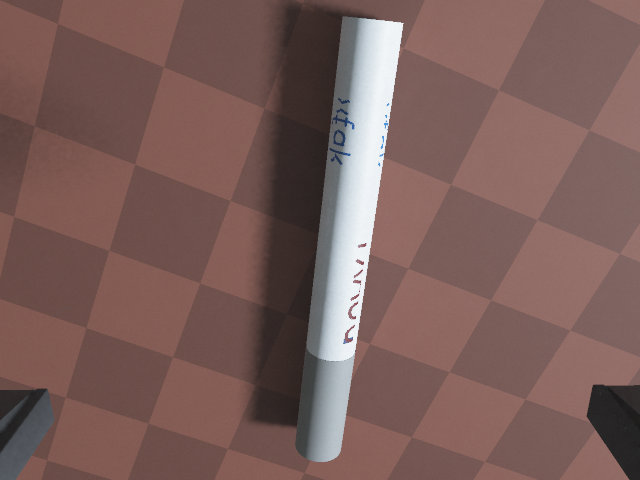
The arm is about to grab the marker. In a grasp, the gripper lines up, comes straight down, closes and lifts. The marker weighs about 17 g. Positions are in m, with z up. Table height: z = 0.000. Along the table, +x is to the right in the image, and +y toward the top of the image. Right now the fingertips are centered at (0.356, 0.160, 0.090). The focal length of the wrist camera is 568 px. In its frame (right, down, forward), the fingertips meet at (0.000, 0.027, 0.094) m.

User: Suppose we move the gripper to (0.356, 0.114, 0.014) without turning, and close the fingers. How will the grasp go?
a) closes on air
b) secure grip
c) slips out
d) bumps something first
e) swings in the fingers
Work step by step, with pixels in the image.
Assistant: Open fingertips: (180, 373) and (458, 371)
Their height above the table: 0.014 m
Way in: clear.
The fingers overlap it by 0.002 m from their tips.
They meet a corner or a slope.
That's too steep for friction to hold.
Answer: c

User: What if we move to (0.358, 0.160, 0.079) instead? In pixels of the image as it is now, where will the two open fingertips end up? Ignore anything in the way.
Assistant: (89, 365) and (572, 361)

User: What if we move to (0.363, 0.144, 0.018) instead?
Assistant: (195, 294) and (497, 292)
